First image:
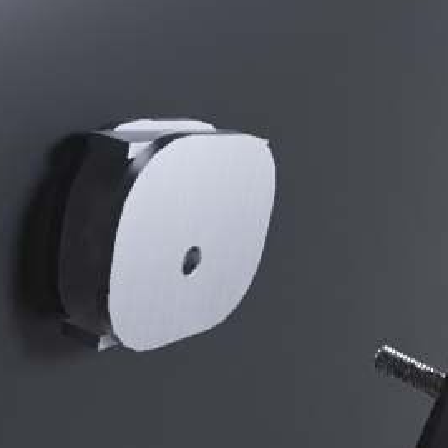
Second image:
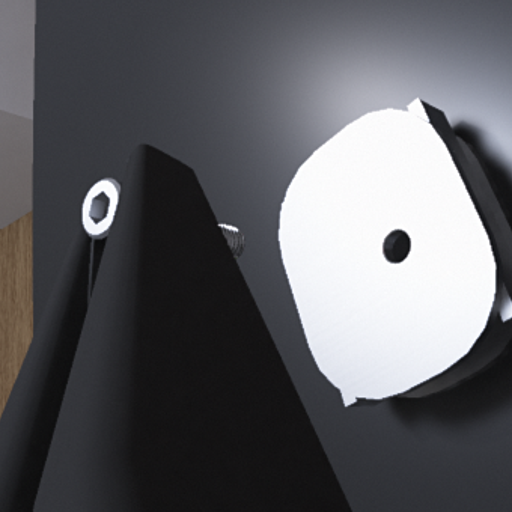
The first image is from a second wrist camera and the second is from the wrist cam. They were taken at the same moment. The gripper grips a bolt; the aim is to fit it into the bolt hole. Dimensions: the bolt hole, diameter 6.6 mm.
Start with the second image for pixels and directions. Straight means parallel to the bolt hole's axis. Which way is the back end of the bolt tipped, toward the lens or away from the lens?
Toward the lens

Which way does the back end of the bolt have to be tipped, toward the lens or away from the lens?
Away from the lens

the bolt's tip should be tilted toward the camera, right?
yes

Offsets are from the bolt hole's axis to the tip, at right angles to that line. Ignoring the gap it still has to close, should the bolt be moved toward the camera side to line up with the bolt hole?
No

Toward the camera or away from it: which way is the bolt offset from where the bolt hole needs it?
Toward

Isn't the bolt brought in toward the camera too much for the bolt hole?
Yes

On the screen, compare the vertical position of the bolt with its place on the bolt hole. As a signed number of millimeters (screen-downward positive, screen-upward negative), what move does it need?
-5.8 mm

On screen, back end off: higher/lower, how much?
Higher, 2°

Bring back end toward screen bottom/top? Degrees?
Toward screen bottom, 2°

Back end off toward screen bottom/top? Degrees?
Toward screen top, 2°
